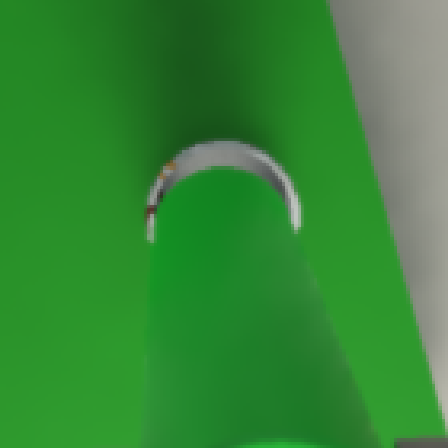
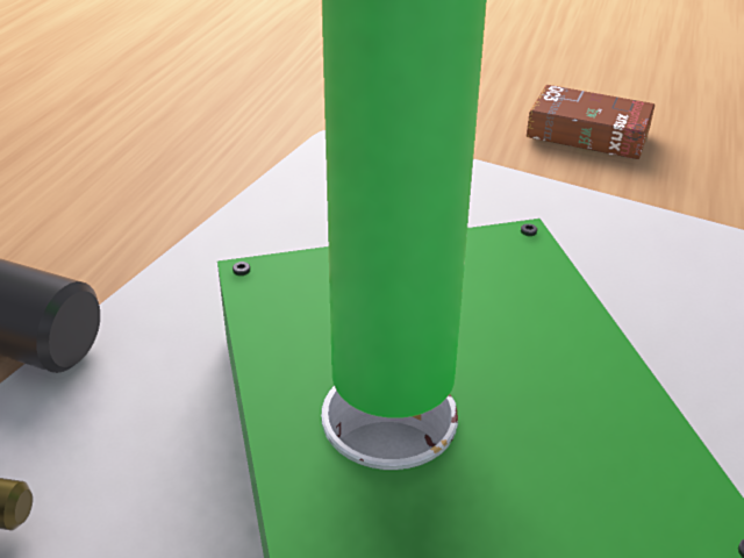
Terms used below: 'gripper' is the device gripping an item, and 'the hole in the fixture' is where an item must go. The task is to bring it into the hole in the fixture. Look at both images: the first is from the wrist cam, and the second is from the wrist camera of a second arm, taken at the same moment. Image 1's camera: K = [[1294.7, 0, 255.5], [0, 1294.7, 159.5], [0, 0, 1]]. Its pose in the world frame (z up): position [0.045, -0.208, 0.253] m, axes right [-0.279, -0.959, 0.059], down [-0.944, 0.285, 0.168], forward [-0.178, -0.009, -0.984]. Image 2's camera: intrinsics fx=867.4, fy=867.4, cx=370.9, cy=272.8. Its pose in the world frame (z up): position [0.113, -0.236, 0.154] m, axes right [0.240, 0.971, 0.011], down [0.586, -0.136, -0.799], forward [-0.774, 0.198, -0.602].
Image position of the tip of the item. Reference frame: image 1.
(222, 235)

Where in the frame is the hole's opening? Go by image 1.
(223, 217)

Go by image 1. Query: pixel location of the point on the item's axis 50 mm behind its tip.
(237, 326)

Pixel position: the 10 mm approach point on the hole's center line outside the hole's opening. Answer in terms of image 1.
(225, 229)

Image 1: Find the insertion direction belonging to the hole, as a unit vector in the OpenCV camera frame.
[-0.06, -0.17, 0.98]

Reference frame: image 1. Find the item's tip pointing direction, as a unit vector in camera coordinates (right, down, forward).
[-0.06, -0.19, 0.98]

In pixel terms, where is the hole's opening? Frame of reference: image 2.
(389, 411)

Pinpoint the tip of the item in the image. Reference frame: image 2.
(393, 373)

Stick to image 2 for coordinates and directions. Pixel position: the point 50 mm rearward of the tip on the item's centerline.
(399, 143)

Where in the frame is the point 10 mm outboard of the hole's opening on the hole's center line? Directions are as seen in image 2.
(391, 375)

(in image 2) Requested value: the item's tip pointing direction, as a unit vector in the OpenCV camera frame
[-0.01, 0.81, 0.59]

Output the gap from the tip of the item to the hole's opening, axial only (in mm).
9.4 mm

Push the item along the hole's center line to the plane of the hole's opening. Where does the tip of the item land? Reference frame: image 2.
(392, 407)

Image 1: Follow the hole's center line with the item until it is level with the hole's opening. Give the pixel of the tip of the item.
(220, 223)

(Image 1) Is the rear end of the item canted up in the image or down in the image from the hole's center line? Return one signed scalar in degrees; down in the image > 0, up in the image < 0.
1

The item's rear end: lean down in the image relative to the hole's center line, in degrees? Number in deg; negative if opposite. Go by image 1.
1

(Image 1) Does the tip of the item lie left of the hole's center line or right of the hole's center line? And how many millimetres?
left, 0.5 mm

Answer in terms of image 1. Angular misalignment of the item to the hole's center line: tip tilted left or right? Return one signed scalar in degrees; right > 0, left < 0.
0

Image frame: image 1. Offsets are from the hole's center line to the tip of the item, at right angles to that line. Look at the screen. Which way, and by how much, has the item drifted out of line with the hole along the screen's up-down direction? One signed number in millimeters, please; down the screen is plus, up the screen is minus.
+1.1 mm

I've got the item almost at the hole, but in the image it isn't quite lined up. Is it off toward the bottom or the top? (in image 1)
bottom
